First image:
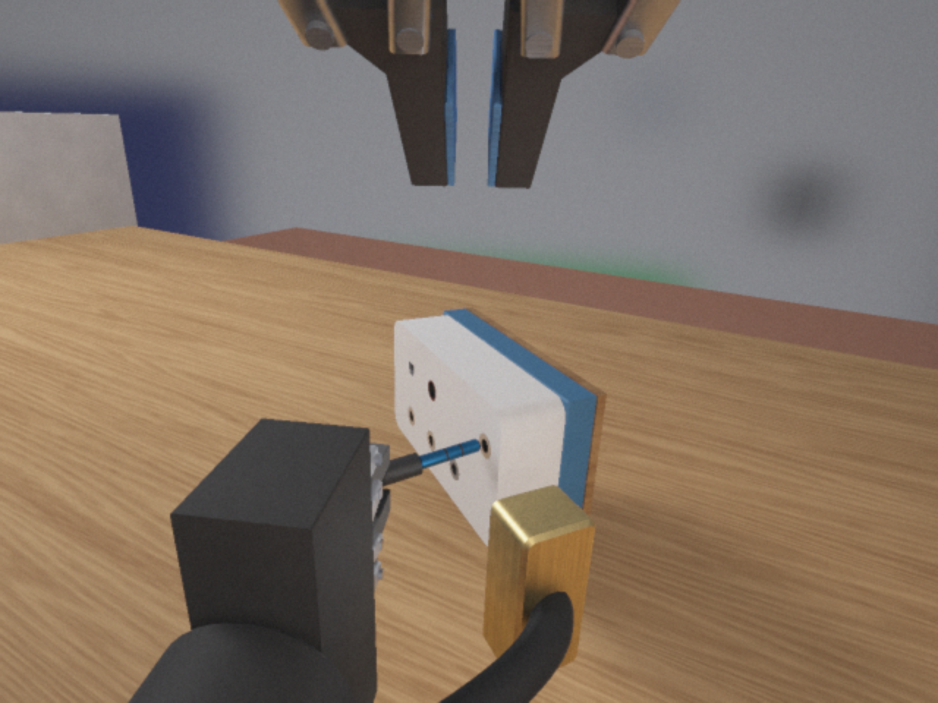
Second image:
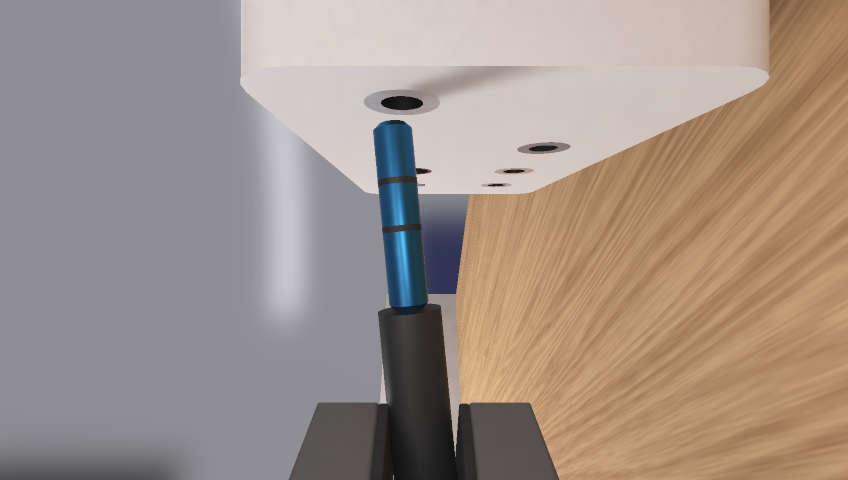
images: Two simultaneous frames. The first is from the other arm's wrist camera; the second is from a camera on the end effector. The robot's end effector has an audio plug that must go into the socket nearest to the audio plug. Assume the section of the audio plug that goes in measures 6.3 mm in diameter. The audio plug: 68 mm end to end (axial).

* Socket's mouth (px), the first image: (484, 446)
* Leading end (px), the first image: (478, 444)
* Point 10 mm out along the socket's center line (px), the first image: (465, 450)
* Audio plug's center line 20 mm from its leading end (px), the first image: (438, 456)
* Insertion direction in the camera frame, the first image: [0.90, -0.13, 0.42]
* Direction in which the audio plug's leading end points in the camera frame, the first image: [0.90, -0.22, 0.38]
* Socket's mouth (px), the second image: (402, 103)
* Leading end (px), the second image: (392, 124)
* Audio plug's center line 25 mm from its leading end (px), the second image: (406, 278)
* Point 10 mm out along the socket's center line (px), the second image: (402, 165)
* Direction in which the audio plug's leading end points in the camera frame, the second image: [-0.09, -1.00, 0.00]
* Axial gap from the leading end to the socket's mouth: 3 mm
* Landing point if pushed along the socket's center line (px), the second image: (392, 103)
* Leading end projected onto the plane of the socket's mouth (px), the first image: (485, 443)

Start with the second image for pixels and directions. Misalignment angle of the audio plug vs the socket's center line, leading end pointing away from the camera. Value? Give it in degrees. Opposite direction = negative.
0

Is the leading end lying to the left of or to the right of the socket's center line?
Left

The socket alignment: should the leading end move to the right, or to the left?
Right

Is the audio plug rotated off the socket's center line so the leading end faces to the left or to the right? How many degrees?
Left, 5°

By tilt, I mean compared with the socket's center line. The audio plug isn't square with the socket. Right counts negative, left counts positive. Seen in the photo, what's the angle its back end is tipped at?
-5°
